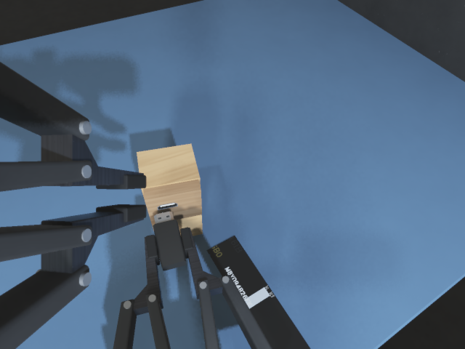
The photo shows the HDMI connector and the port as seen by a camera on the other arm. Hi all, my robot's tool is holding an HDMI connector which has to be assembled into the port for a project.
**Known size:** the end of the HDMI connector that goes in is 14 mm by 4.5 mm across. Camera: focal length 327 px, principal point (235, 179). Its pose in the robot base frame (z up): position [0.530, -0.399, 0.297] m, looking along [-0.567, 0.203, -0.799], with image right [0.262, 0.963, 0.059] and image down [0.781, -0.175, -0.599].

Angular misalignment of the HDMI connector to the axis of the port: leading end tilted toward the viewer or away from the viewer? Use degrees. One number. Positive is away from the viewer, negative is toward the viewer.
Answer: -2
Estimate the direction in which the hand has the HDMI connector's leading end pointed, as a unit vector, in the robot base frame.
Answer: [-1.00, -0.05, 0.03]
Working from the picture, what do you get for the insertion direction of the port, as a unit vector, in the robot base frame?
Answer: [-1.00, 0.00, 0.00]
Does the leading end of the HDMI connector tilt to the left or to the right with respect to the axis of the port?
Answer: Left
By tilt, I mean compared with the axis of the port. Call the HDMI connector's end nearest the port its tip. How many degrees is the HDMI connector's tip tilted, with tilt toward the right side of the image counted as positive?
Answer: -3°
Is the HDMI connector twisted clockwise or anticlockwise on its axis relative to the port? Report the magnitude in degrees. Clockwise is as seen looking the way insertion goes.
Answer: 1° clockwise
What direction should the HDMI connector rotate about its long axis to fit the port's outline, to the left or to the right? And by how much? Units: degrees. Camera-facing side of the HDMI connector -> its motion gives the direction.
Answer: 1° left
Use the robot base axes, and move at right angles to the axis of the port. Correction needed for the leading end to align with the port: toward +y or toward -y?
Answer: +y
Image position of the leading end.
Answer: (163, 214)
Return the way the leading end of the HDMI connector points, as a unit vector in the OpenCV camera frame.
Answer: [-0.30, -0.79, 0.53]
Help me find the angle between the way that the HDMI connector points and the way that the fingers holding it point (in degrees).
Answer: 3
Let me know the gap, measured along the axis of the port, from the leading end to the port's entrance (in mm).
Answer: 6.5
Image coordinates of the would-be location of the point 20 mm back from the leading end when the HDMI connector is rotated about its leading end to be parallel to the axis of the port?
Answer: (166, 237)
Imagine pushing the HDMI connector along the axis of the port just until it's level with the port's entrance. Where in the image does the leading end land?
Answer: (161, 206)
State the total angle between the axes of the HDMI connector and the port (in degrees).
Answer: 3
